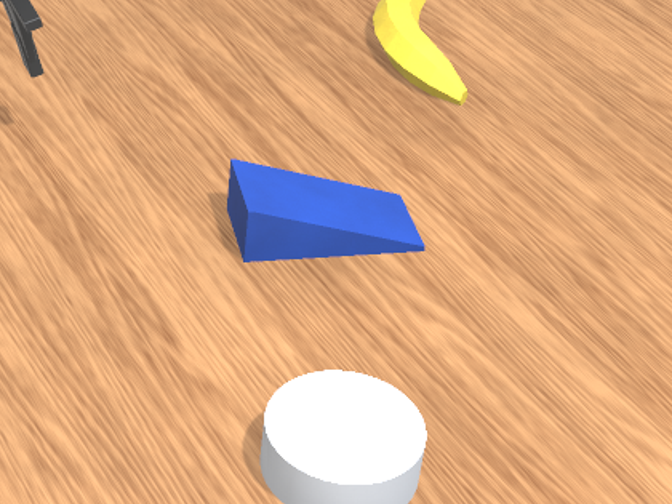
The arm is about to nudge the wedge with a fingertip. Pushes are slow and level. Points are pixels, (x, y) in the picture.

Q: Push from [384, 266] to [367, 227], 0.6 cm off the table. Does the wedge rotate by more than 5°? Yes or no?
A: Yes
